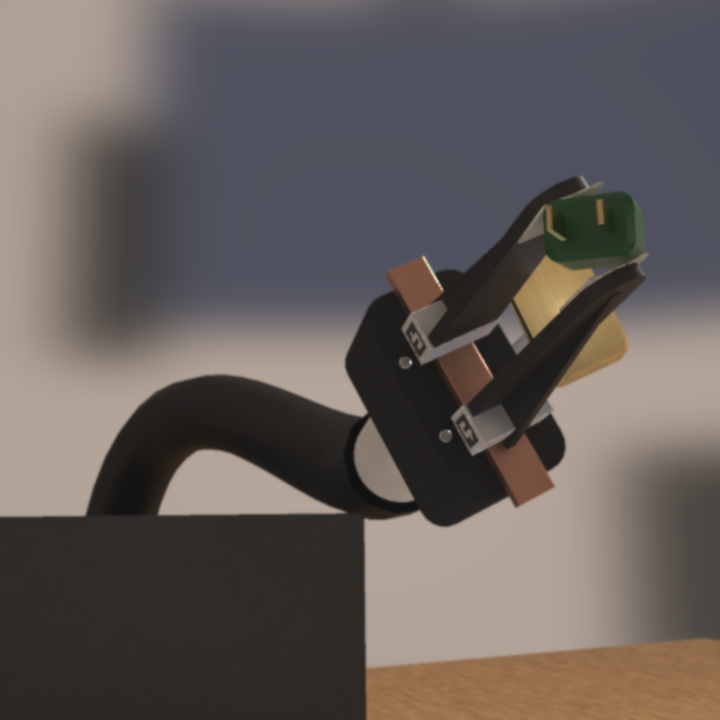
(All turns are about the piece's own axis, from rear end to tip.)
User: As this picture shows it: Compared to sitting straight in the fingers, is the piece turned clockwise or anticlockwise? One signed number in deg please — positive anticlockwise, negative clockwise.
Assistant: -27
